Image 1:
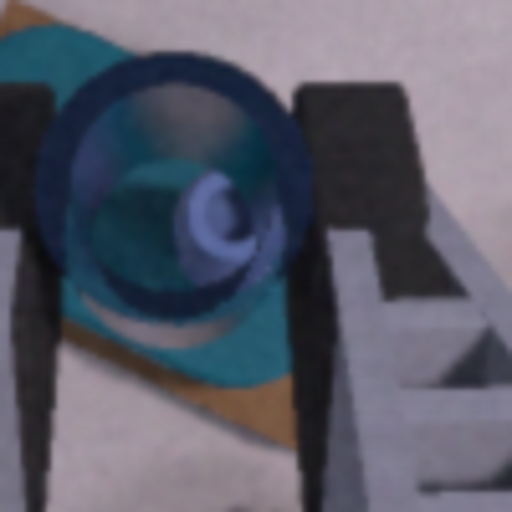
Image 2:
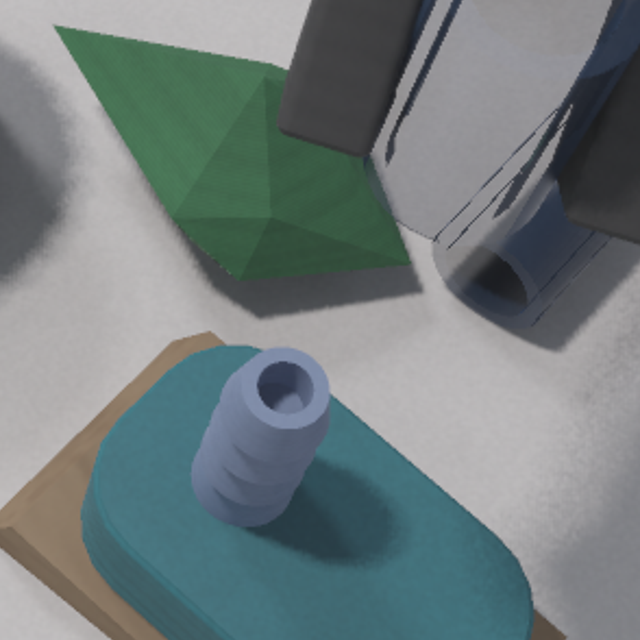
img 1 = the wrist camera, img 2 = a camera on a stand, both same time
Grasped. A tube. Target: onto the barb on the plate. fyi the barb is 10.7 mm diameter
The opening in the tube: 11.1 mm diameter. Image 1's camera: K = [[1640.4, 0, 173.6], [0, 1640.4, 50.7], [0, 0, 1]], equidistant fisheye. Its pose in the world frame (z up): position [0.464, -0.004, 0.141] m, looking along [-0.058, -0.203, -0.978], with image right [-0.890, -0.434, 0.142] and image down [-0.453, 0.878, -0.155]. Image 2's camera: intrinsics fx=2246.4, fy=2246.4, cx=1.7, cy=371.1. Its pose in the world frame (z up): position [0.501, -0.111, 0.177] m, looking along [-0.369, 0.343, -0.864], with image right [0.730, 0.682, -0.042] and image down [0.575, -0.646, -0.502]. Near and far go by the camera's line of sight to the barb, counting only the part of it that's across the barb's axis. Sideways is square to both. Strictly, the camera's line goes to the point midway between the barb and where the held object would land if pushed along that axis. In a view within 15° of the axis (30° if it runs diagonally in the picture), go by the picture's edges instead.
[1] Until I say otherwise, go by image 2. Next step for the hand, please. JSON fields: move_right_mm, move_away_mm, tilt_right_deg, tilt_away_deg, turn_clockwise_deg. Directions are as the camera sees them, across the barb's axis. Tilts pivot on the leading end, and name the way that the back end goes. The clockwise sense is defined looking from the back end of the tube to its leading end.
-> {"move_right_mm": -4.3, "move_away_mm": -7.1, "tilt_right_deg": 0, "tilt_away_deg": 0, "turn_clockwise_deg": 0}
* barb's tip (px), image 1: [234, 214]
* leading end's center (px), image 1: [174, 239]
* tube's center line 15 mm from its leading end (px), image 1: [174, 211]
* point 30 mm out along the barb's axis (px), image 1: [249, 161]
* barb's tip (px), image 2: [285, 387]
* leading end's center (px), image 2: [454, 164]
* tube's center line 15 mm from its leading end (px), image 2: [506, 64]
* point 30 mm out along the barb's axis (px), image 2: [355, 239]
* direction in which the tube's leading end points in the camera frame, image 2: [-0.07, 0.40, 0.91]
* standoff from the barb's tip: 35 mm
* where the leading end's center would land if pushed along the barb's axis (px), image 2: [357, 347]
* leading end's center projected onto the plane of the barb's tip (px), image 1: [174, 283]
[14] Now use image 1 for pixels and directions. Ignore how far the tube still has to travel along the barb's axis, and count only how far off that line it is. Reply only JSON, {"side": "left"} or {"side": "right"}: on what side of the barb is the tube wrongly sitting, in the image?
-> {"side": "left"}
